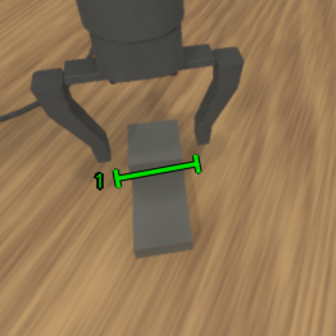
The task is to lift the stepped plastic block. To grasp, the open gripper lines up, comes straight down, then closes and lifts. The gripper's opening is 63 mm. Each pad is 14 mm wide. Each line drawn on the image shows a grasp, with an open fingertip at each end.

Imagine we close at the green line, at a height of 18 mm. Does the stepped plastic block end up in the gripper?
Yes.
